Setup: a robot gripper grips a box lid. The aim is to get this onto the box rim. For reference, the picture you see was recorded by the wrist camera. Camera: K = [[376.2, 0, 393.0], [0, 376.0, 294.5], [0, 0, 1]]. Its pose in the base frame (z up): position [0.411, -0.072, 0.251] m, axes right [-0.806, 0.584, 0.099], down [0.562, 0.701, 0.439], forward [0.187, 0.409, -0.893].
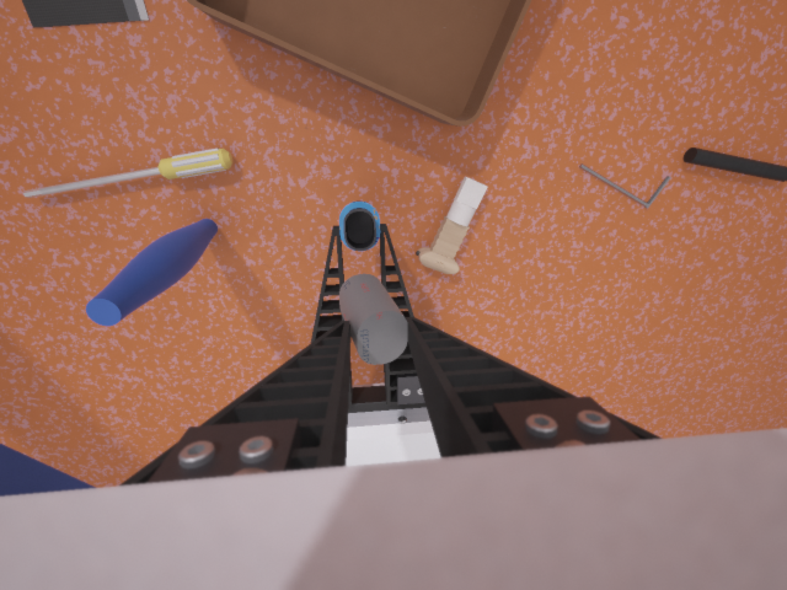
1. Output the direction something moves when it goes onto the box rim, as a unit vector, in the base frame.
[0.11, 0.17, -0.98]

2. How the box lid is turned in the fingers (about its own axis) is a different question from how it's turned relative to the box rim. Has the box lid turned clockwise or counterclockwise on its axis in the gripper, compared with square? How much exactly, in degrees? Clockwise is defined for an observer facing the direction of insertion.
clockwise, 2°

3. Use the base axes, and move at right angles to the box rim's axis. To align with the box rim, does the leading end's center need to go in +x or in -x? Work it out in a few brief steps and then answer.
Move right ≈ 0.1 mm, along [-0.80, 0.60, 0.01]
Move down in the image ≈ -28.0 mm, along [0.59, 0.78, 0.21]
x: 0.1 × -0.8 + -28.0 × 0.59 = -16.6 mm
Answer: -x

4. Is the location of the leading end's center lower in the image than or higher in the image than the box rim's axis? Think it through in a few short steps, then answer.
Leading end at [361, 297], box rim at [359, 230]
Gap along the axis ≈ 3.9 mm
Pushed straight on, it lands at [361, 295]
Its miss has a component of 65.6 px down in the image
Scale that way ≈ 2.34 px/mm
Offset = 65.6 / 2.34 = 28.0 mm
Answer: lower

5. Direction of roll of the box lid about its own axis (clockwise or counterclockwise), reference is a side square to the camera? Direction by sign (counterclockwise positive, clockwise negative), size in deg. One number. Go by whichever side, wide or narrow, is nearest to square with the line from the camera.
-23

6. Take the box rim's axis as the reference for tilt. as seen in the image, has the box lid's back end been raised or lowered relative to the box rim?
it's been lowered.

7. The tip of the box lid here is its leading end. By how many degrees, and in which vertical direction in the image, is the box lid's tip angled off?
14° up

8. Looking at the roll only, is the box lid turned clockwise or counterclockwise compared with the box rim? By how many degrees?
0°

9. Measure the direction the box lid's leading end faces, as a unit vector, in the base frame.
[0.15, -0.17, -0.97]

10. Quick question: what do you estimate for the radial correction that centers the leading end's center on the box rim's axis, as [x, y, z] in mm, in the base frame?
[-16.6, -21.8, -5.8]

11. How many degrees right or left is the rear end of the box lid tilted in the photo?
14° right.

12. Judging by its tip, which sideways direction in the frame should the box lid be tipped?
Right

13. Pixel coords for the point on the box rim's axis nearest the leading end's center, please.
[359, 230]

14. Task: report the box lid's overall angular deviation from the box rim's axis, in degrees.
20°
